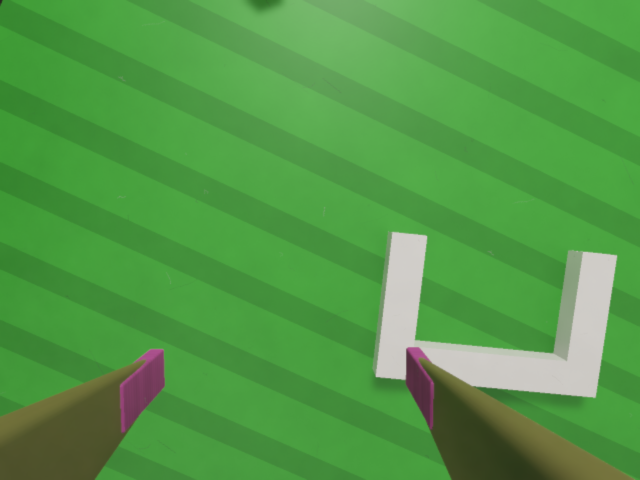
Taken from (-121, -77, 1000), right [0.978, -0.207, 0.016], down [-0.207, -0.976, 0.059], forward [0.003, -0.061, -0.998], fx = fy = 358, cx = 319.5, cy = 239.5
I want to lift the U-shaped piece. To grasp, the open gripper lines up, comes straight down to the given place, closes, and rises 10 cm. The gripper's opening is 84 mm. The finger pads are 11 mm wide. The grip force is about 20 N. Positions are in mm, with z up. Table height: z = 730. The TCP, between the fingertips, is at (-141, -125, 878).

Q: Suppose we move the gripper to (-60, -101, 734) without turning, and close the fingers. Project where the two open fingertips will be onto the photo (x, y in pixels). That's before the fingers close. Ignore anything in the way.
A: (344, 233) and (456, 233)

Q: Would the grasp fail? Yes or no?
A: No
